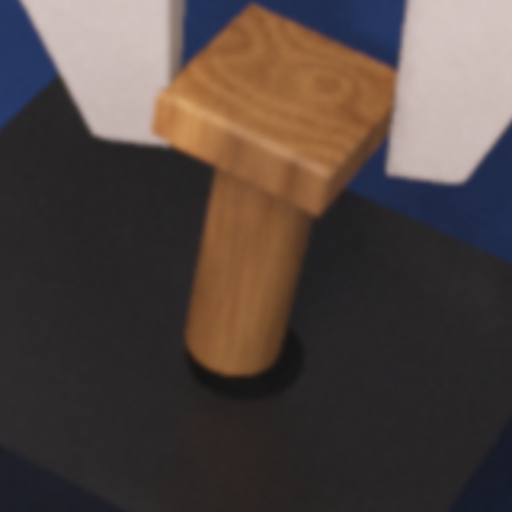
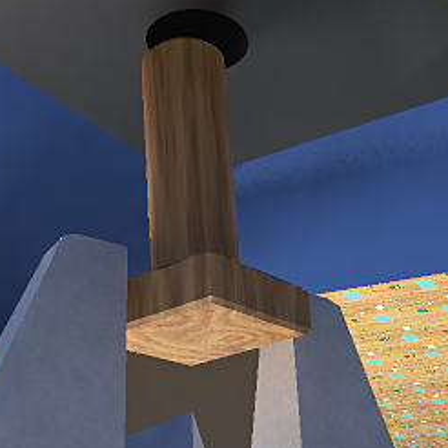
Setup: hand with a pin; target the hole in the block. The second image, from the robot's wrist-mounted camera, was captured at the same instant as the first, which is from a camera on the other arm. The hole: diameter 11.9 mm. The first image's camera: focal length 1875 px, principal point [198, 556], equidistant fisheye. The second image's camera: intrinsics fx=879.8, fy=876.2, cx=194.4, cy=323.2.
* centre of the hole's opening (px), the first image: [245, 354]
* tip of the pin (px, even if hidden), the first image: [231, 344]
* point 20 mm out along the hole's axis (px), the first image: [254, 212]
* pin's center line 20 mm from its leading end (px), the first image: [263, 197]
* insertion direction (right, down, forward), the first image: [-0.02, 0.57, 0.82]
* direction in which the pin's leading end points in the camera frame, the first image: [-0.13, 0.59, 0.80]
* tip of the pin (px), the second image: [182, 57]
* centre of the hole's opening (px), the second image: [197, 42]
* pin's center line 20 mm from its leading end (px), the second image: [192, 216]
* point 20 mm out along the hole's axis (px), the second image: [187, 198]
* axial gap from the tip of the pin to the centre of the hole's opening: 2.1 mm
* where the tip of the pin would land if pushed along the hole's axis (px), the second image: [183, 42]
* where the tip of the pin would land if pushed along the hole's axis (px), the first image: [231, 358]
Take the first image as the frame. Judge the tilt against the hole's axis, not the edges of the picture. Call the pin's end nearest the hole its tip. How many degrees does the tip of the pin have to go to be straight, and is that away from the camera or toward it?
1.7°, away from the camera
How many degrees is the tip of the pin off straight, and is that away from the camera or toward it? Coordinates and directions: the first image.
1.7°, toward the camera
